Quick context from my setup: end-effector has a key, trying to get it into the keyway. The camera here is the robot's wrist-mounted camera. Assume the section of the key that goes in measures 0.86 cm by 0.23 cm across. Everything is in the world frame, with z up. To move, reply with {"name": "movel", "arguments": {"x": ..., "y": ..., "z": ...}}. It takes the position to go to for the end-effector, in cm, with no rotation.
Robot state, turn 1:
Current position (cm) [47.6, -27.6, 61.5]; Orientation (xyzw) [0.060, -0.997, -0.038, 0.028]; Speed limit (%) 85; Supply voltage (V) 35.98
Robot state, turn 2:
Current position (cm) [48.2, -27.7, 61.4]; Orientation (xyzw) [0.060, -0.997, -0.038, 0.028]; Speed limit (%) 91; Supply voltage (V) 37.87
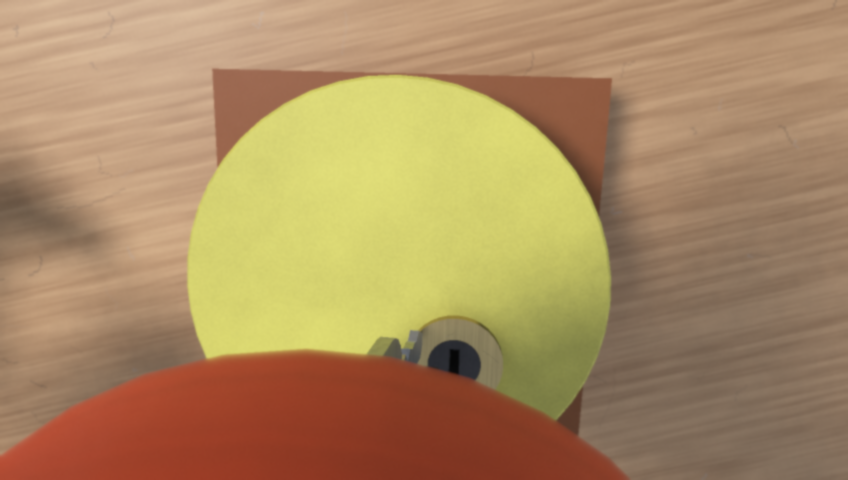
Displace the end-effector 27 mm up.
{"name": "movel", "arguments": {"x": 48.2, "y": -27.7, "z": 64.1}}
